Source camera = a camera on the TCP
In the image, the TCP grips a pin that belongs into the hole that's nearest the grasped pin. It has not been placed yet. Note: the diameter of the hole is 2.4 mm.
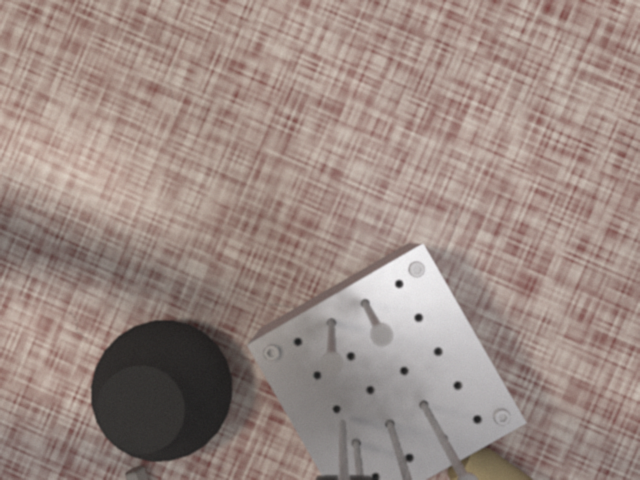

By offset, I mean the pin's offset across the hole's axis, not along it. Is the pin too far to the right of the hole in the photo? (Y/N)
Y
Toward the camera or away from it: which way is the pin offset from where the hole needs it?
Away
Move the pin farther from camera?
No
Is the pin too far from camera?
Yes
